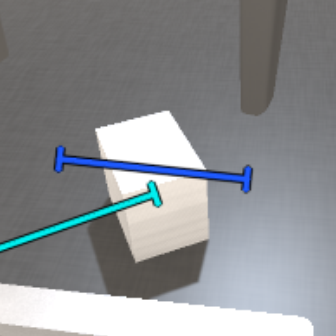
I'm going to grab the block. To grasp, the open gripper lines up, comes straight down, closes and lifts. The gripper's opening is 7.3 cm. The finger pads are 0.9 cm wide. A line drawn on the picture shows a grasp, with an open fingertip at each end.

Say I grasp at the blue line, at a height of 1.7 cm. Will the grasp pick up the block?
Yes.
